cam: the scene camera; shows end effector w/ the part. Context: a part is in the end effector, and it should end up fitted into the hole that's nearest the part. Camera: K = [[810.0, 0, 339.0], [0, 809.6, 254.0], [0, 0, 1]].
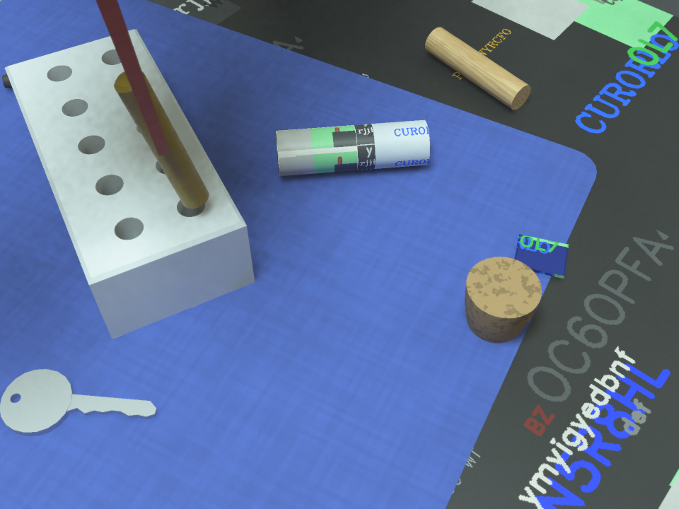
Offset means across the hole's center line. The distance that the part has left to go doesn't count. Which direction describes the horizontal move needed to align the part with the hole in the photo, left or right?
Left
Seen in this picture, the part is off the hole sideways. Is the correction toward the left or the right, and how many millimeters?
Toward the left, 2.7 mm
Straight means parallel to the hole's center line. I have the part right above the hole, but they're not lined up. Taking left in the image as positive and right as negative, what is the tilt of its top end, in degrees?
12°
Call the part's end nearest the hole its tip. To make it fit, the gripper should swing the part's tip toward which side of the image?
Left
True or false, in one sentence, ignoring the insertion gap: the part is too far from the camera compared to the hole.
False, it is not too far from the camera.
